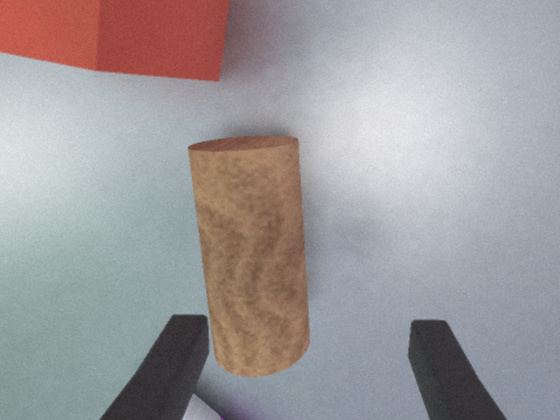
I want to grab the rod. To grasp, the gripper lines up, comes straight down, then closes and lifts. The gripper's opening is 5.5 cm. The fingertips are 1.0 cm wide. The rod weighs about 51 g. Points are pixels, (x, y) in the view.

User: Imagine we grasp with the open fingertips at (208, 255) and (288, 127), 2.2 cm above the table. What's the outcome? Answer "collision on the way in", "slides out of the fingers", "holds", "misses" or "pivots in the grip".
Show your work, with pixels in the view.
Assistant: Way in: a finger hits the rod at (213, 280).
Answer: collision on the way in
